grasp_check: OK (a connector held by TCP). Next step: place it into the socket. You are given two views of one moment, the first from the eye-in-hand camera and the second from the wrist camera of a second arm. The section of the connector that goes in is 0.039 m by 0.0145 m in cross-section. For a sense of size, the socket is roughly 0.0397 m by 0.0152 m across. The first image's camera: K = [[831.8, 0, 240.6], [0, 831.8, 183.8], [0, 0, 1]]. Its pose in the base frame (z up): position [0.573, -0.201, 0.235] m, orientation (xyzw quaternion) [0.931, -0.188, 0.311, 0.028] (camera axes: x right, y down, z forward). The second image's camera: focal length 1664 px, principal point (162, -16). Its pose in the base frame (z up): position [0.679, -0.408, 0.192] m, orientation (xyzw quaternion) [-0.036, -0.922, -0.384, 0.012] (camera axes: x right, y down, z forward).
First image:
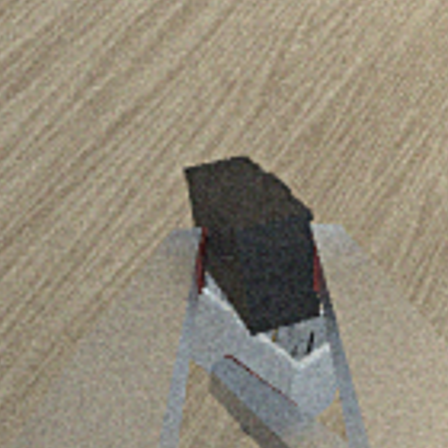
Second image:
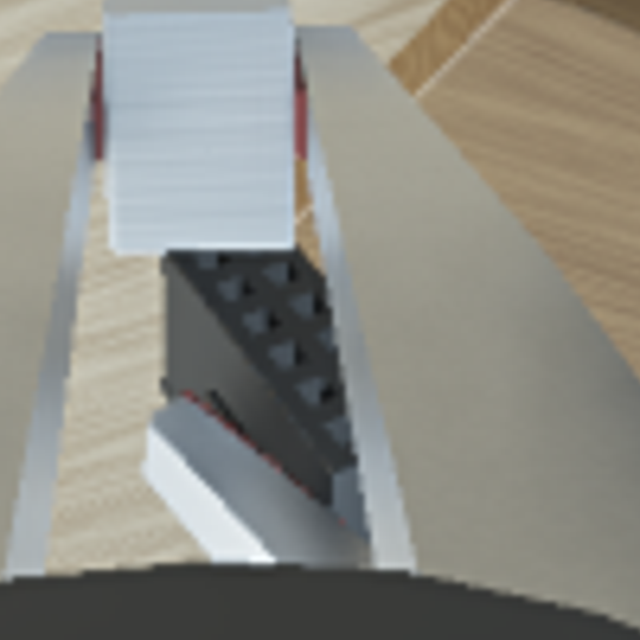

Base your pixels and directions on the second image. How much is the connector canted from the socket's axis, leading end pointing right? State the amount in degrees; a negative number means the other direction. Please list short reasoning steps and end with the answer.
Leading end at (298, 329)
20 mm back along its center line: (294, 462)
If it were straight, that would be at (300, 500)
The difference has a component of 4.1 px left
At about 8.9 px/mm, that's 4.1 / 8.9 = 0.5 mm
Its rear end leans asin(0.5 / 20) = 1° that way, so its leading end points right
Answer: 1
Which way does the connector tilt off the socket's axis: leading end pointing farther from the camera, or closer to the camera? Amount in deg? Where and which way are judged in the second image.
20° closer
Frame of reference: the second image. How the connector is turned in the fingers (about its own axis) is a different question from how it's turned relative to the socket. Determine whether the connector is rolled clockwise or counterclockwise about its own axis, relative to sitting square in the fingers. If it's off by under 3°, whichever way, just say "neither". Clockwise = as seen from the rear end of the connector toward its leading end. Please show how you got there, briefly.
Across its leading end, its midline runs from (239, 350) to (355, 309)
Square in the fingers, that would run from (252, 362) to (342, 298)
So it's rolled about 18° counterclockwise
Answer: Counterclockwise
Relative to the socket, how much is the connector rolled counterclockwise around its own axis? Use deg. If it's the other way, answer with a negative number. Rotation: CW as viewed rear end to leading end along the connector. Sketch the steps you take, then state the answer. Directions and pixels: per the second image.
Across its leading end, its midline runs from (239, 350) to (355, 309)
Matched to the socket, that would run from (231, 330) to (365, 329)
So it's rolled about 26° clockwise
Answer: -26
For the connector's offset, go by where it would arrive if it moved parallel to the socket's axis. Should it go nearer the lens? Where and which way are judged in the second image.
No
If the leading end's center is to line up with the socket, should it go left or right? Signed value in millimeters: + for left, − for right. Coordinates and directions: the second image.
10.4
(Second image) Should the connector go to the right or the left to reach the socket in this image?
The left
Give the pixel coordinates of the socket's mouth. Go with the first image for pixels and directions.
(258, 297)
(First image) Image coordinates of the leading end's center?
(254, 286)
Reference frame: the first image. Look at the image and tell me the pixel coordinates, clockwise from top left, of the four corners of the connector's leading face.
(199, 260), (257, 245), (321, 317), (251, 337)
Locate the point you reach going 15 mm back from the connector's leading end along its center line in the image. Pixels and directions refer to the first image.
(246, 222)
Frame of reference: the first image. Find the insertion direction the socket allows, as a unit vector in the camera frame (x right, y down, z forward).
[-0.10, 0.81, 0.57]
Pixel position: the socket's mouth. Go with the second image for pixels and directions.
(200, 186)
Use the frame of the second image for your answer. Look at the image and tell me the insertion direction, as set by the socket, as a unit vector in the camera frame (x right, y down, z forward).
[-0.03, -0.98, -0.18]
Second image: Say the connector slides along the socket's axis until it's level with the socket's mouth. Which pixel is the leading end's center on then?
(296, 203)
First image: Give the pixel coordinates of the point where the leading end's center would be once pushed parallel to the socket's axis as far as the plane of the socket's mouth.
(247, 333)
